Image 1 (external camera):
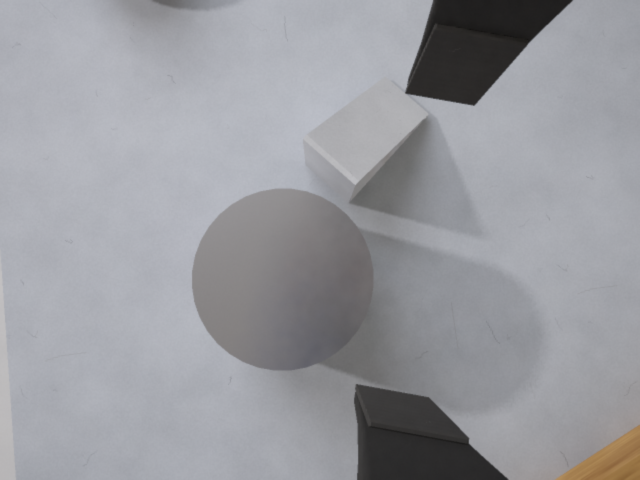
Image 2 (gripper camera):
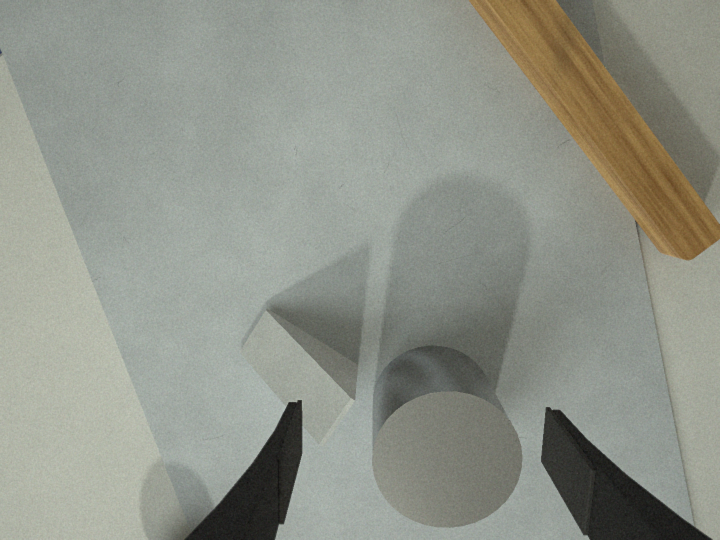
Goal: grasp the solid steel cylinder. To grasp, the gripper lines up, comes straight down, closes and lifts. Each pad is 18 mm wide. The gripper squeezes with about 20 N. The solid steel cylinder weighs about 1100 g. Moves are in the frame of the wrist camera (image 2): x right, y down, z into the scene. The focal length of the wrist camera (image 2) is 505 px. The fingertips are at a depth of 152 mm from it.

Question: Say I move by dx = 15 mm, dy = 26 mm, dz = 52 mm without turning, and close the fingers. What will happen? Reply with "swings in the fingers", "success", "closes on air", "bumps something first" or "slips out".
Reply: success

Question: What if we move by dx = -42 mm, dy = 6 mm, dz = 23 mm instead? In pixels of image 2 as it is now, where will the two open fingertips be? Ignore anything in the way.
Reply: (188, 424) and (396, 430)
